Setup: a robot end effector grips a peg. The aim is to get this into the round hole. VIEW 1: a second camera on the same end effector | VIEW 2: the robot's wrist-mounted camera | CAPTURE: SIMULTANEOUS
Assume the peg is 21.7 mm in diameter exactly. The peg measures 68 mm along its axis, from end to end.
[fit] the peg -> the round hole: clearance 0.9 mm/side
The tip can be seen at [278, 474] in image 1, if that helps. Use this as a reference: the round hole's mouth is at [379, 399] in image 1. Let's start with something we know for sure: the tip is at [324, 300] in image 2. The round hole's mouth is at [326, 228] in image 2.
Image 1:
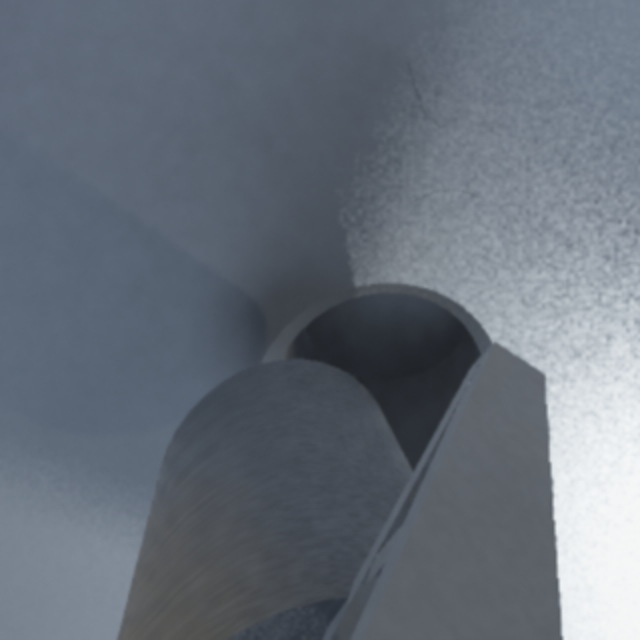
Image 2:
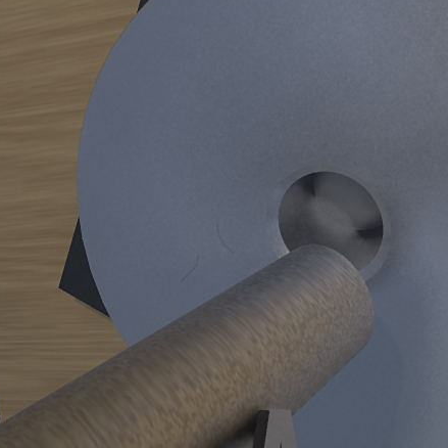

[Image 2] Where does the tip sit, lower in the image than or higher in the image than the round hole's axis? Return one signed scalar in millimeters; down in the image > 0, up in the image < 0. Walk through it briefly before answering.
Tip at [324, 300], round hole at [326, 228]
Gap along the axis ≈ 14.3 mm
Pushed straight in, it lands at [344, 265]
Its miss has a component of 35.7 px down in the image
Scale that way ≈ 4.49 px/mm
Offset = 35.7 / 4.49 = 8.0 mm
Answer: 8.0
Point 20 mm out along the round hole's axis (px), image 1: [367, 504]
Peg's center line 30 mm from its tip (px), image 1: [289, 576]
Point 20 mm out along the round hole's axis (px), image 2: [295, 271]
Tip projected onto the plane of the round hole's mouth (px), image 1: [297, 400]
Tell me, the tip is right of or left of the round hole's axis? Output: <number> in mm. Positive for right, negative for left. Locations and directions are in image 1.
-8.8
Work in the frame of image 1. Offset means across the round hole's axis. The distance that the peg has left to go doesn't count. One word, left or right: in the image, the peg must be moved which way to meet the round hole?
right
